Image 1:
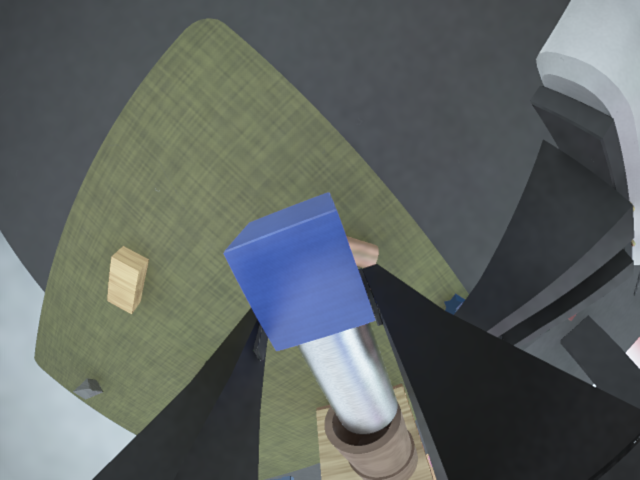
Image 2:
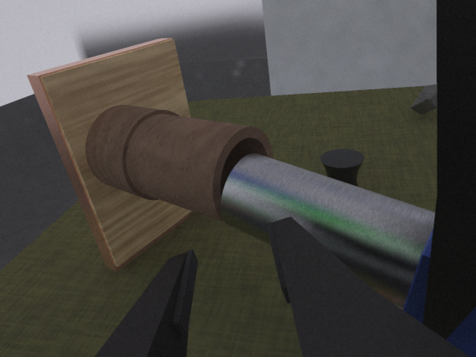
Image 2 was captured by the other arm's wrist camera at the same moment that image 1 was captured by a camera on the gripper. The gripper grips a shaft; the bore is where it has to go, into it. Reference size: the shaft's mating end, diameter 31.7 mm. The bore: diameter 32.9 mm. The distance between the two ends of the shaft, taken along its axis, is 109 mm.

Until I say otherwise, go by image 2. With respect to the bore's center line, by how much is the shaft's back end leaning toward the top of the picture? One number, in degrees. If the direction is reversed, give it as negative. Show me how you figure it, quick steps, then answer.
Leading end at [245, 190]
50 mm back along its center line: [364, 237]
If it were straight, that would be at [365, 223]
The difference has a component of 15.0 px toward the bottom of the picture
At about 2.99 px/mm, that's 15.0 / 2.99 = 5.0 mm
Its back end leans asin(5.0 / 50) = 6° that way, so its leading end points toward the top of the picture
Answer: -6
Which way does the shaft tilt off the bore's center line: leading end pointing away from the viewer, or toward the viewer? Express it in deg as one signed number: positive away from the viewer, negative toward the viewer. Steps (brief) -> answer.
Leading end at [245, 190]
50 mm back along its center line: [364, 237]
If it were straight, that would be at [365, 223]
The difference has a component of 3.6 px away from the viewer
At about 0.86 px/mm, that's 3.6 / 0.86 = 4.2 mm
Its back end leans asin(4.2 / 50) = 5° that way, so its leading end points toward the viewer
Answer: -5
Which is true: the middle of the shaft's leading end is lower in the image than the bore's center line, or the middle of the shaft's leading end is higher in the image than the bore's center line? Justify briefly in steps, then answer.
Leading end at [245, 190], bore at [246, 176]
Gap along the axis ≈ 2.2 mm
Pushed straight in, it lands at [240, 189]
Its miss has a component of 13.3 px toward the bottom of the picture
Scale that way ≈ 2.4 px/mm
Offset = 13.3 / 2.4 = 5.5 mm
Answer: Lower
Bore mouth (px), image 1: [361, 418]
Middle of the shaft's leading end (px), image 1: [368, 409]
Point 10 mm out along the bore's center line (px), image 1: [357, 410]
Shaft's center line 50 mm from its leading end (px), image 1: [338, 344]
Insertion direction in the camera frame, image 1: [0.34, 0.85, 0.41]
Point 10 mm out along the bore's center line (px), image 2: [266, 181]
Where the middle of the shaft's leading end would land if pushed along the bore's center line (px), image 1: [369, 410]
